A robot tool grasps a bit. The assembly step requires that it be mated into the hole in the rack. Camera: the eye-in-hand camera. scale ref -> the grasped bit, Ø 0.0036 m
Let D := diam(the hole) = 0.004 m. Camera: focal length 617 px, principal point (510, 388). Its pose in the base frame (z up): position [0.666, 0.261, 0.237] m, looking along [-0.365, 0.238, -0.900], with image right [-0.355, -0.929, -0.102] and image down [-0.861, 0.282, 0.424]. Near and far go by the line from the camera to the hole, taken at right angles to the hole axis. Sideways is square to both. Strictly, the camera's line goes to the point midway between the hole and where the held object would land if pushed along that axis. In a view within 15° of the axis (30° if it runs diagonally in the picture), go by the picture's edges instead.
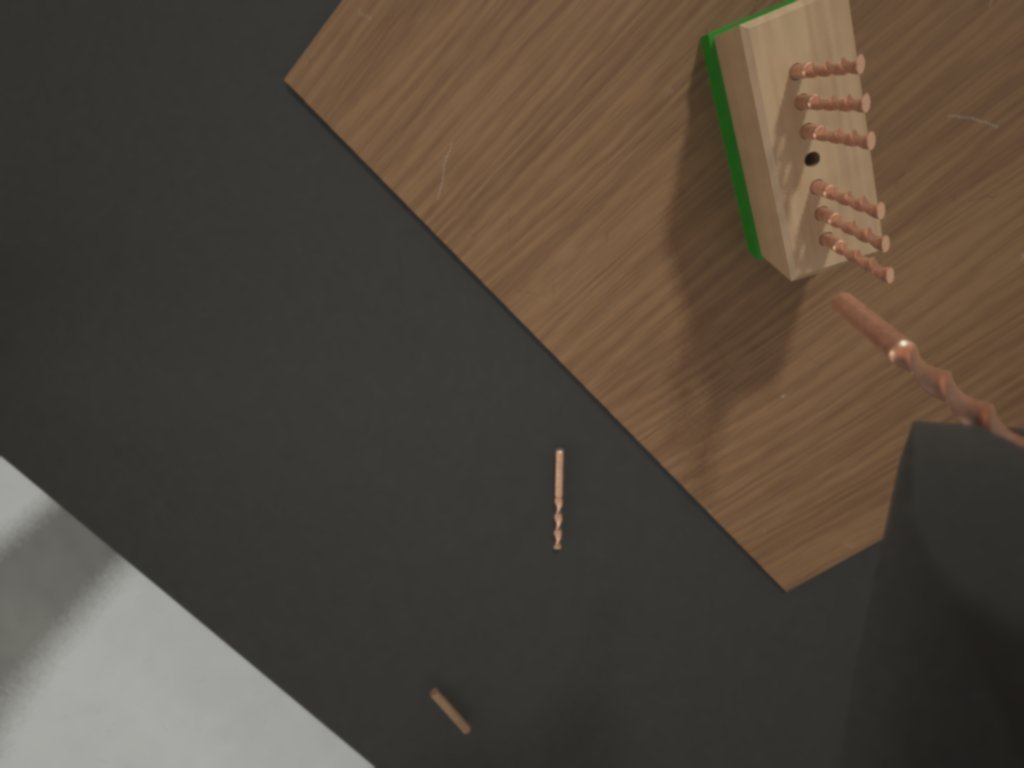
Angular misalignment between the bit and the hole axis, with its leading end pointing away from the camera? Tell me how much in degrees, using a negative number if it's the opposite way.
0
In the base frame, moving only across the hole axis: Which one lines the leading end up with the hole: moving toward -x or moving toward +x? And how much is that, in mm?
10.2 mm +x
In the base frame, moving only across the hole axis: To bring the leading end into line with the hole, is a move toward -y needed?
Yes
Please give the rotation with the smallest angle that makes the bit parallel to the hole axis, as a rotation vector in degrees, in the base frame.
[1, 0, 0]
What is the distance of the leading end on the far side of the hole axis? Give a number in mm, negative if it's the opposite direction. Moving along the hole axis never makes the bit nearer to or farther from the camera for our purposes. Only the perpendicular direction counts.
-8.3
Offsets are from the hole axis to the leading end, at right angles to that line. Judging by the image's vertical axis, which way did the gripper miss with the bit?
Down
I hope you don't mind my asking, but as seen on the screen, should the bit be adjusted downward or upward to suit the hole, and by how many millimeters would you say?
Upward, 22.4 mm
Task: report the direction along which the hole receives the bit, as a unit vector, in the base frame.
[0.00, 0.00, -1.00]
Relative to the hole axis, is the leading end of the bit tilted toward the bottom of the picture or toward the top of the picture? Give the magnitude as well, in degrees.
1° up
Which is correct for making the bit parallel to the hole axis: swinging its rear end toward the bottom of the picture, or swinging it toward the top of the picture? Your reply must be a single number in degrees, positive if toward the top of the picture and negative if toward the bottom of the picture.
1
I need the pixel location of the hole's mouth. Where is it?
(812, 159)
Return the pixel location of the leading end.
(841, 301)
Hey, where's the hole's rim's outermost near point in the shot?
(805, 156)
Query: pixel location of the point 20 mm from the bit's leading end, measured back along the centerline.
(891, 342)
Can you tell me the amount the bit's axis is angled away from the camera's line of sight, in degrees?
27
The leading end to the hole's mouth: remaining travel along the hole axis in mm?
76.6 mm
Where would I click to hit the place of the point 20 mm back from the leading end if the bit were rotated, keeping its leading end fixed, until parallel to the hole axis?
(893, 342)
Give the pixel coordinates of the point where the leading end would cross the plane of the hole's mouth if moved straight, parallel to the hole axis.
(740, 222)
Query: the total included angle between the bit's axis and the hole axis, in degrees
1
